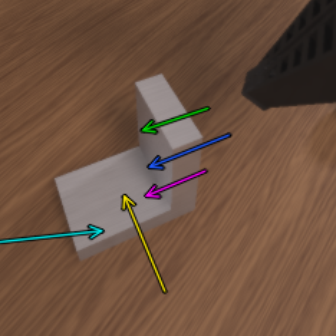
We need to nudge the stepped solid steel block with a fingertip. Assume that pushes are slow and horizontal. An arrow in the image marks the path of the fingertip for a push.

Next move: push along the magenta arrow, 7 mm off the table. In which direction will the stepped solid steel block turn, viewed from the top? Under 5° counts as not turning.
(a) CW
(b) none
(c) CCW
a
